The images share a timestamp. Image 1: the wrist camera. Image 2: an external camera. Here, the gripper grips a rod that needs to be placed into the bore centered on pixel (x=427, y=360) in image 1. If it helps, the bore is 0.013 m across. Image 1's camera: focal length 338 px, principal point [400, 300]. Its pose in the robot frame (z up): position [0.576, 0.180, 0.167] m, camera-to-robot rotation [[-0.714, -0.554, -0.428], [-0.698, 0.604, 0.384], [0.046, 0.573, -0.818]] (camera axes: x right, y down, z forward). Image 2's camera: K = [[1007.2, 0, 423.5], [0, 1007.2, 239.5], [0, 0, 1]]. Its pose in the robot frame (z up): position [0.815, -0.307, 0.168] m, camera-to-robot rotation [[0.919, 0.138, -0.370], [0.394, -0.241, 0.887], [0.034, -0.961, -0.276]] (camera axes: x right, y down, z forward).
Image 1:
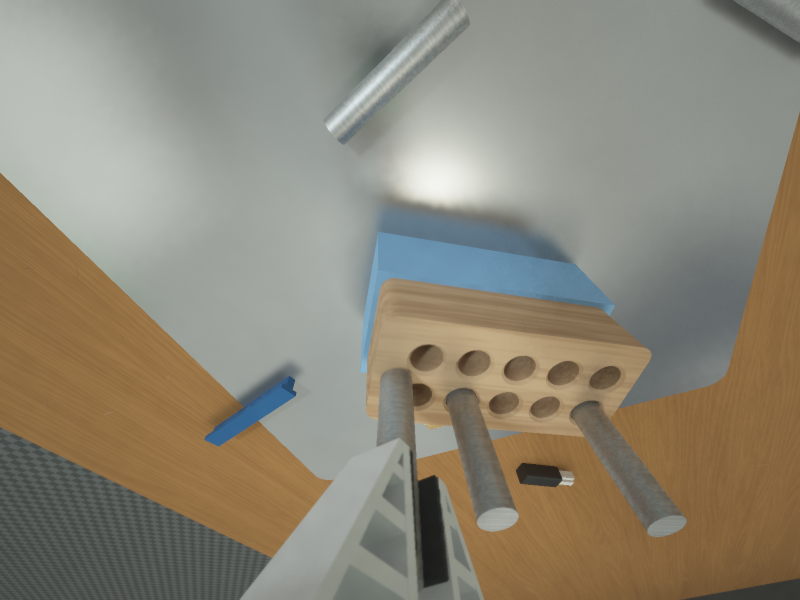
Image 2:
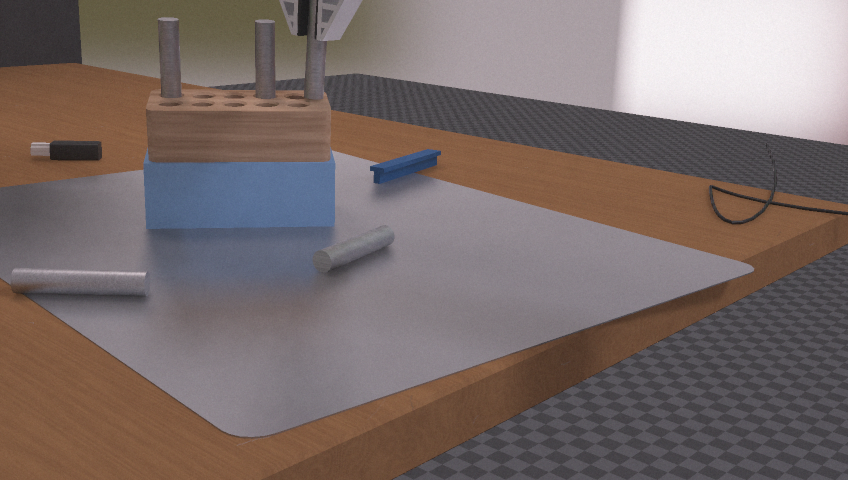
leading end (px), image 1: [396, 380]
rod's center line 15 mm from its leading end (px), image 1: [396, 411]
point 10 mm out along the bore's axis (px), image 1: [431, 378]
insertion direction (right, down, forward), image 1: [-0.07, -0.48, 0.87]
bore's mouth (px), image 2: [297, 103]
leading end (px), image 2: [313, 97]
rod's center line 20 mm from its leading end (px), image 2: [315, 65]
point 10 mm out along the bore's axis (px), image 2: [297, 88]
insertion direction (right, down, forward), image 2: [-0.05, 0.92, 0.38]
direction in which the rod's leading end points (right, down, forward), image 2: [-0.09, 0.94, 0.33]
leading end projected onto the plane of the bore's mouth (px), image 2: [313, 100]
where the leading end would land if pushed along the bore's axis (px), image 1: [395, 377]
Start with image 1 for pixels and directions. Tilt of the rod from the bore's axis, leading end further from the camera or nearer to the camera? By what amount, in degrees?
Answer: 2 degrees nearer
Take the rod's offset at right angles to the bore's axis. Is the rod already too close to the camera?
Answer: No
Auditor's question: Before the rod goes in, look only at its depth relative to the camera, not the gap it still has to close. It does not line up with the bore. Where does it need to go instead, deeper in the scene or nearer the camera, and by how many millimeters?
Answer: Nearer the camera, 6.0 mm
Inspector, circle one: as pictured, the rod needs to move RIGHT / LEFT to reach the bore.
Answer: Right
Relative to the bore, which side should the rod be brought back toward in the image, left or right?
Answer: Right
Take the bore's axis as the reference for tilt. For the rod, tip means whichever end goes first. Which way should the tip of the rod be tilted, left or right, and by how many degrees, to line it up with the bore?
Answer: Left, 4 degrees
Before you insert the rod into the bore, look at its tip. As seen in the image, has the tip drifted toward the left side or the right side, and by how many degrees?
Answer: The right side, 4 degrees
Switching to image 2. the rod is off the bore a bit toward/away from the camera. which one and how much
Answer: away, 10.4 mm
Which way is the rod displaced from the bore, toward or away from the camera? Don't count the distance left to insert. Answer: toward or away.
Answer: away
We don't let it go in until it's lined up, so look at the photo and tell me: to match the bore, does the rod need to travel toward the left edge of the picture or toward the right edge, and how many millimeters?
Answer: Toward the left edge, 9.8 mm
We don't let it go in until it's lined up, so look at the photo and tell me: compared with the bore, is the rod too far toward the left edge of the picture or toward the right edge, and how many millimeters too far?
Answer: Toward the right edge, 9.8 mm
